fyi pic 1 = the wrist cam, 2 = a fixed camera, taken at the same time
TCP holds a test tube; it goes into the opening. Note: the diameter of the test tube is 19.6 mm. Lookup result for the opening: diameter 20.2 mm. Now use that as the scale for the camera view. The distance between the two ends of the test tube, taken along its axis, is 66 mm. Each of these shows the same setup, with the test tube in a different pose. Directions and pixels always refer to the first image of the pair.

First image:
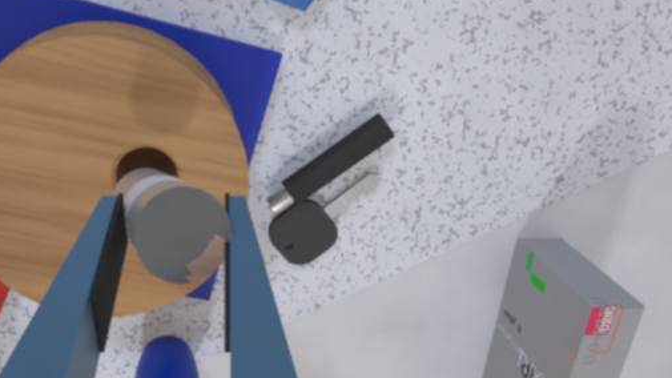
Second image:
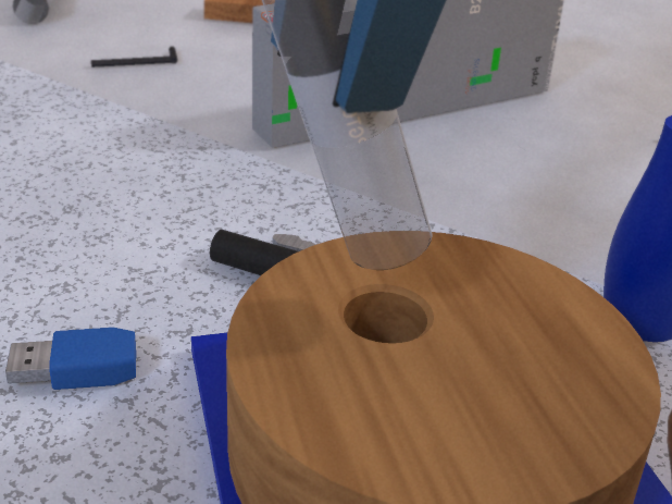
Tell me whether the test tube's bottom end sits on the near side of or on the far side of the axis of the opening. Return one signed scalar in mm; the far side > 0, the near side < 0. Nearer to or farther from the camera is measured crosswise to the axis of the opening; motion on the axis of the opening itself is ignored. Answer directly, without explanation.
-0.1
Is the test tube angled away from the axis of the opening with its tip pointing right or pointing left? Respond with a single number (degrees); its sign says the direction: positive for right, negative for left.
-7
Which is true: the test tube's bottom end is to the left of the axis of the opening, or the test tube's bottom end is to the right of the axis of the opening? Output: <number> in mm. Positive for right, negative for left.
0.2
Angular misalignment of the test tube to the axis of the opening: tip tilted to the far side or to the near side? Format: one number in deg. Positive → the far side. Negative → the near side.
18
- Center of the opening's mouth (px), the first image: (146, 178)
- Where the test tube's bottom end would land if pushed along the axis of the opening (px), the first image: (147, 178)

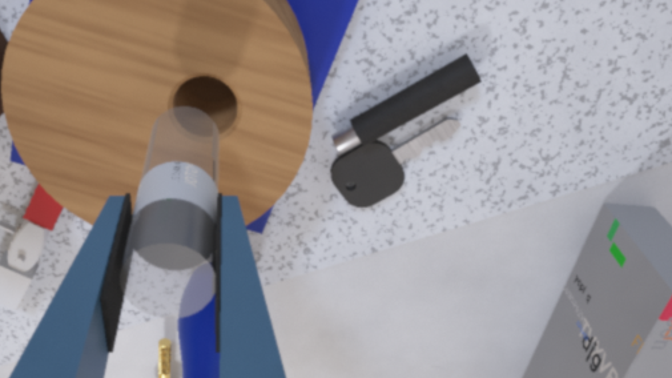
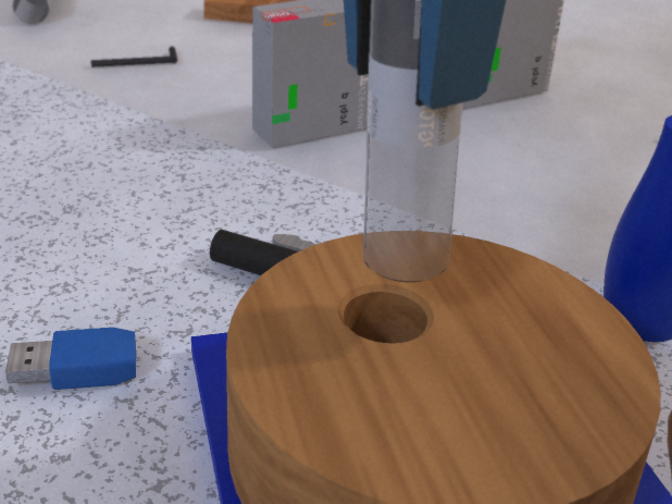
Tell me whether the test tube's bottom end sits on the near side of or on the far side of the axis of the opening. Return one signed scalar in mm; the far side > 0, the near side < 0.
2.1
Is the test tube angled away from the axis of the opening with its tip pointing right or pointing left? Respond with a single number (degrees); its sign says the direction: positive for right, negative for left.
-3
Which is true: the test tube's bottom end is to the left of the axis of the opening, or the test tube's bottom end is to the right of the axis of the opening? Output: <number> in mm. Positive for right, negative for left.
-3.6
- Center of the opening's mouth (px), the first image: (204, 109)
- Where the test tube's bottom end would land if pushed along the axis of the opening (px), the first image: (191, 112)

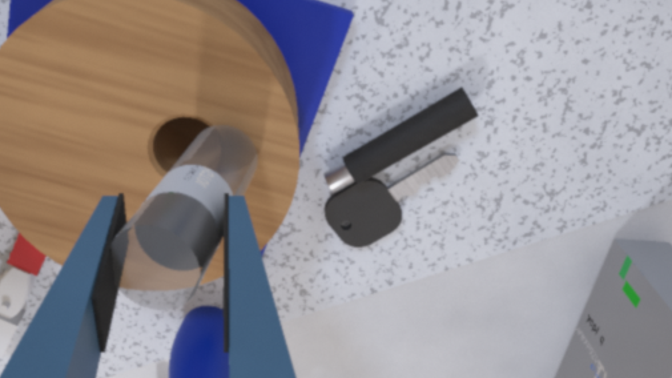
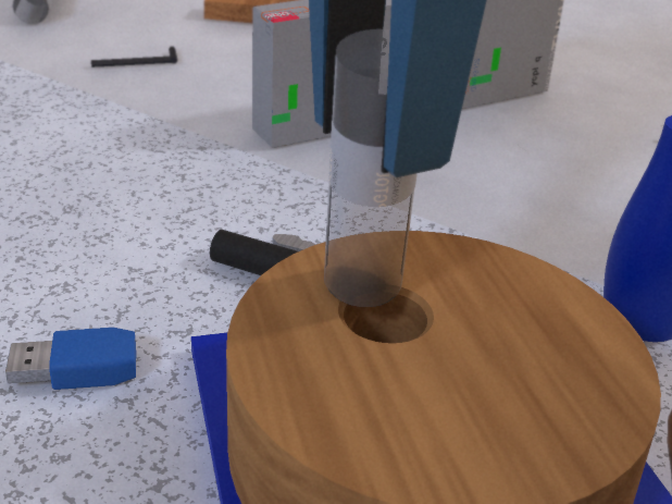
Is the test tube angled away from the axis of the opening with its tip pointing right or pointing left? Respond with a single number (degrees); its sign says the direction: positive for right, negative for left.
9
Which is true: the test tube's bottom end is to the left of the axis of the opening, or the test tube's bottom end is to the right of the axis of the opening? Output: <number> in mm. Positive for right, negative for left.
11.3
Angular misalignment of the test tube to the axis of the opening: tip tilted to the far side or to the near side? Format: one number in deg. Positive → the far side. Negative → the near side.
3
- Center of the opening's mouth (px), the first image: (186, 151)
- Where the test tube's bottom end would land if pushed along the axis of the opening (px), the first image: (225, 154)

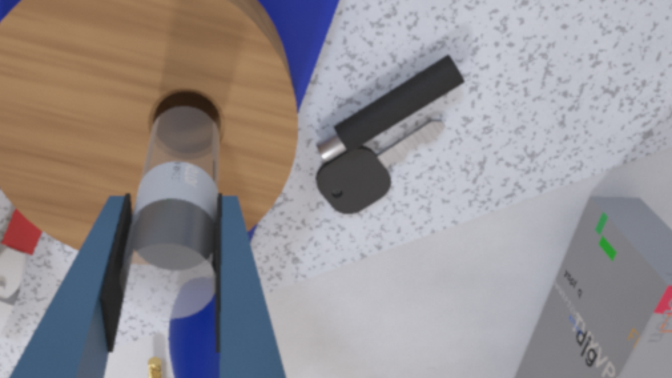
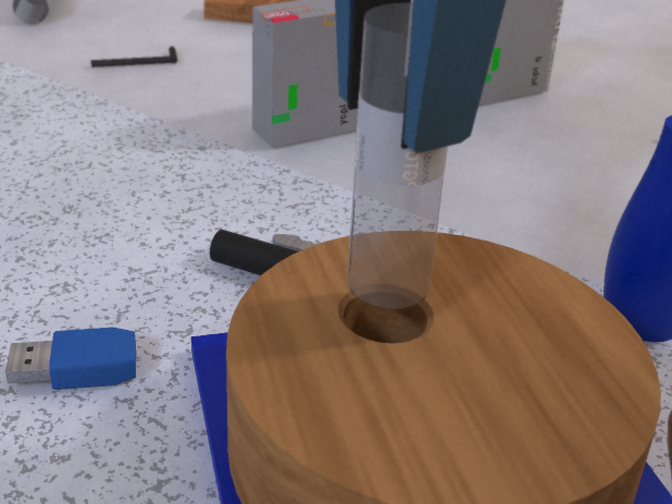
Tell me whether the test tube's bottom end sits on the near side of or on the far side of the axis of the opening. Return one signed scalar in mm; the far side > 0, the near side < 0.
0.0
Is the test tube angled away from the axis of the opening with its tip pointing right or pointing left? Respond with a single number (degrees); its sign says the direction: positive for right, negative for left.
0
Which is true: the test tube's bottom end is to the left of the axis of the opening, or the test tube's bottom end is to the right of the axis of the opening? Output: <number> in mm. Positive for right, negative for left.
0.0
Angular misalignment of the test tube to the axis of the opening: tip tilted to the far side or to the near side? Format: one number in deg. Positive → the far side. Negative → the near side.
0
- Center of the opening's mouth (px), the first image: (186, 125)
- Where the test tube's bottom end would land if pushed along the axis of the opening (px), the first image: (186, 125)

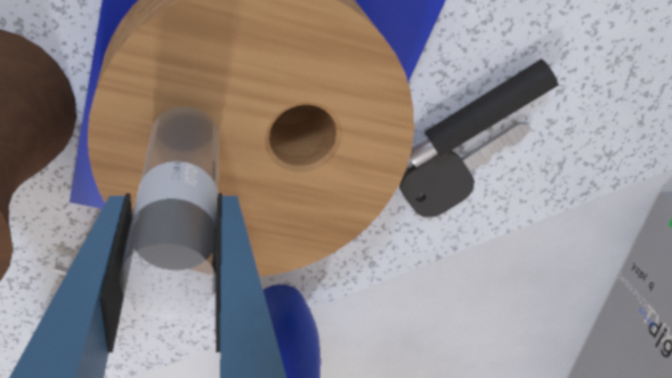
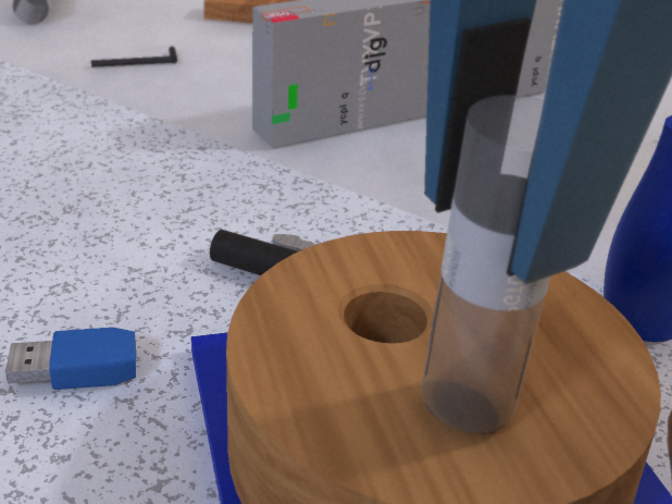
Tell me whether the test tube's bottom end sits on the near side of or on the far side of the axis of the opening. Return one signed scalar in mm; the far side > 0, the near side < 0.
-9.1
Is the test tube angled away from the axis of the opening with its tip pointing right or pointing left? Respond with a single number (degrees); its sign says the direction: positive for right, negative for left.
3
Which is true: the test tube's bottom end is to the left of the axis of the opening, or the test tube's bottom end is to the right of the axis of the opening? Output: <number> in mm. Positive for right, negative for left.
-33.6
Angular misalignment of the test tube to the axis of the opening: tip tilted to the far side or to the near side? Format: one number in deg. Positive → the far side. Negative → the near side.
1
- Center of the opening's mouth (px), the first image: (303, 138)
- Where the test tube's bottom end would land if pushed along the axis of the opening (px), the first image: (185, 132)

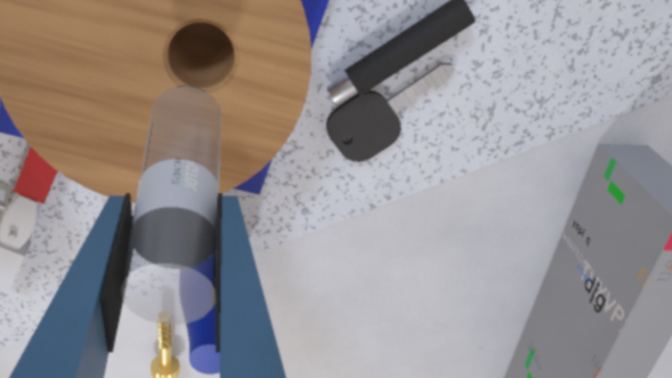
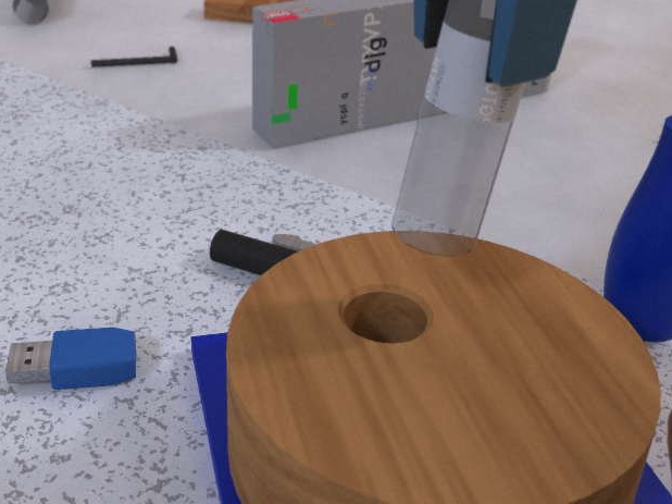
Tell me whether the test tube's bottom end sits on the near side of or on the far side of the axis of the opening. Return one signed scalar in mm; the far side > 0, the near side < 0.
8.9
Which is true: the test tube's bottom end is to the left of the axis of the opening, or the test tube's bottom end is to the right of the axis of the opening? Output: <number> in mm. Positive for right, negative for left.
-2.3
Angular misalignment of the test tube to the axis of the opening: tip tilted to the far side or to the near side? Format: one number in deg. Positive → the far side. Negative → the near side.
-10
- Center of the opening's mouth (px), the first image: (201, 57)
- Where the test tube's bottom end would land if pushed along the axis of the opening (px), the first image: (190, 85)
